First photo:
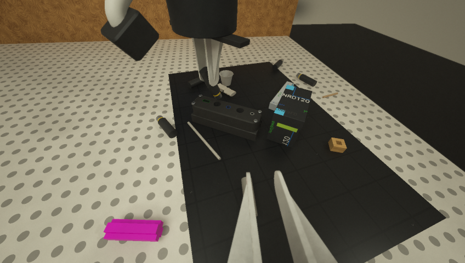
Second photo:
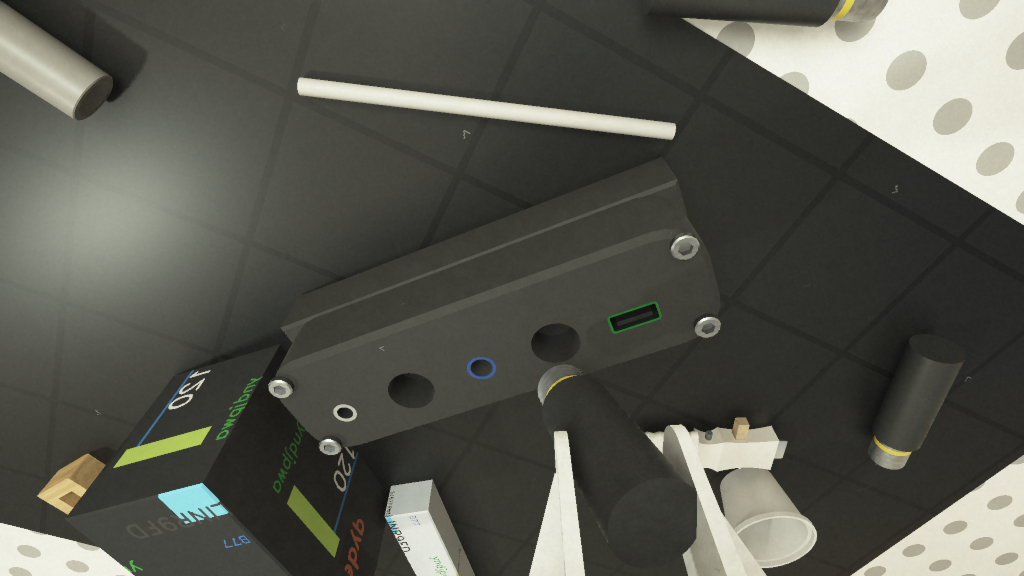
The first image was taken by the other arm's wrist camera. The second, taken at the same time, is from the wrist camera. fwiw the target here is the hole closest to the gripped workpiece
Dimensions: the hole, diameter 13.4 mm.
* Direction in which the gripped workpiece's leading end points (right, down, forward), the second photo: [-0.19, -0.23, 0.96]
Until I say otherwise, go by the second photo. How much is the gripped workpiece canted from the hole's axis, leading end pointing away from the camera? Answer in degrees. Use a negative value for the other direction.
17
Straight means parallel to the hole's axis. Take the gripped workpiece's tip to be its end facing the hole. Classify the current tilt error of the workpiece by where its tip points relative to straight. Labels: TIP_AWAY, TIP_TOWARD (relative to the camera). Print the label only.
TIP_AWAY
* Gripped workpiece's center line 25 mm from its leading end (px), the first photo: [212, 85]
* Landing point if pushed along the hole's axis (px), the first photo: [218, 102]
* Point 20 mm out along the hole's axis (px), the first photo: [216, 94]
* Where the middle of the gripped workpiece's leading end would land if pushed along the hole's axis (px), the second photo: [558, 357]
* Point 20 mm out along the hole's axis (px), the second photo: [561, 395]
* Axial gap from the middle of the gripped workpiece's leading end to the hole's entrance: 12 mm
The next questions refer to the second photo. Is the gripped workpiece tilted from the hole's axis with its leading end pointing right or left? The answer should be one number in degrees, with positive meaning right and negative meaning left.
-13
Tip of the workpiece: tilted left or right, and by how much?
Left by 13°
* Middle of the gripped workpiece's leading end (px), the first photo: [218, 97]
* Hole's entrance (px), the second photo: [555, 343]
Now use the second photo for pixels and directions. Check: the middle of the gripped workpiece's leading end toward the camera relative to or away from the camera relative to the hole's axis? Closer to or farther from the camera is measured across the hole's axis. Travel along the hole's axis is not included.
Away
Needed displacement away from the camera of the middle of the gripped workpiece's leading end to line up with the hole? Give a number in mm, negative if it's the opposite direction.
-5
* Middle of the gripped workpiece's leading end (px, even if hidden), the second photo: [561, 387]
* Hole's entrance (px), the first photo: [217, 104]
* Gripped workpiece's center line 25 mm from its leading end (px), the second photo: [593, 433]
